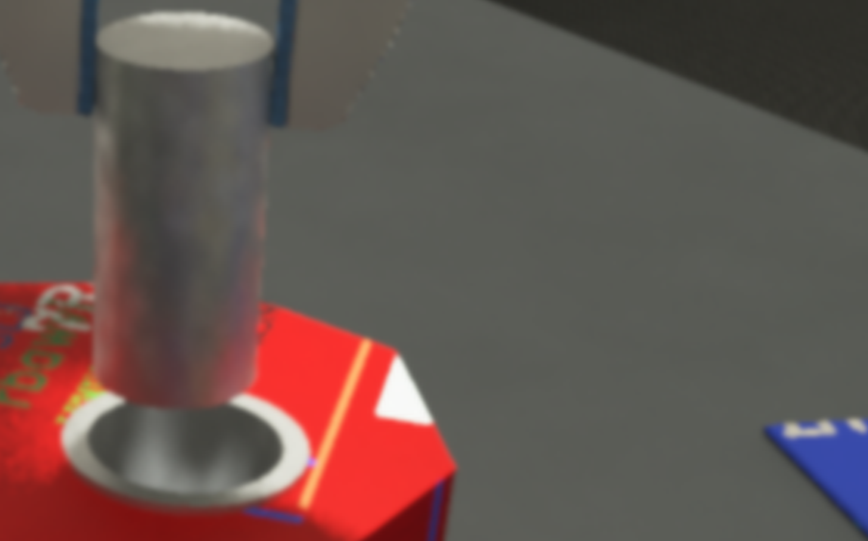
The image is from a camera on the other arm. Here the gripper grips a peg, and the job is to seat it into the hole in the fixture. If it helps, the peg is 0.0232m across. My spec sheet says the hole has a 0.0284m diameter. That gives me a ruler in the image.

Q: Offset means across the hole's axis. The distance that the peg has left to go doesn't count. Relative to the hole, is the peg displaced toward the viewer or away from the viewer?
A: Away from the viewer

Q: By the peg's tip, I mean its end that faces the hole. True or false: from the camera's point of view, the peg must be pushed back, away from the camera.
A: False

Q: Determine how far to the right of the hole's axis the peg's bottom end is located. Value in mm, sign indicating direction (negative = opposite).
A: -2.3

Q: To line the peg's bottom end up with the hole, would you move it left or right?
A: Right

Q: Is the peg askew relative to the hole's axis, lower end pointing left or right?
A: Right

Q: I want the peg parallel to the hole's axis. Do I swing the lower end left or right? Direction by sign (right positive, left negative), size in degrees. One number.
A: -2.1

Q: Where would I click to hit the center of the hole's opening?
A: (185, 441)

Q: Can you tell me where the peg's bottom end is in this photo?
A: (174, 370)

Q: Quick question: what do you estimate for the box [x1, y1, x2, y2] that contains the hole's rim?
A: [87, 394, 284, 492]

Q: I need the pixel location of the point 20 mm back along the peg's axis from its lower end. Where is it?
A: (178, 241)

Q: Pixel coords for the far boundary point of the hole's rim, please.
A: (188, 394)

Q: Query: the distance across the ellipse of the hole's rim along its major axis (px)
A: 197

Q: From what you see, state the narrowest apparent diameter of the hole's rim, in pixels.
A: 97

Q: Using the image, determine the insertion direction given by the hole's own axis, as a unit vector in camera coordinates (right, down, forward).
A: [-0.05, 0.87, 0.49]

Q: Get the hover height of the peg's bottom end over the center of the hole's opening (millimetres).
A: 10.0

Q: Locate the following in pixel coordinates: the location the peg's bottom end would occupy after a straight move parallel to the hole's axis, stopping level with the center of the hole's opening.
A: (170, 431)

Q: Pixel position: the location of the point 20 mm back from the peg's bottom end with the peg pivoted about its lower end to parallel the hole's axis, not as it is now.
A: (183, 241)
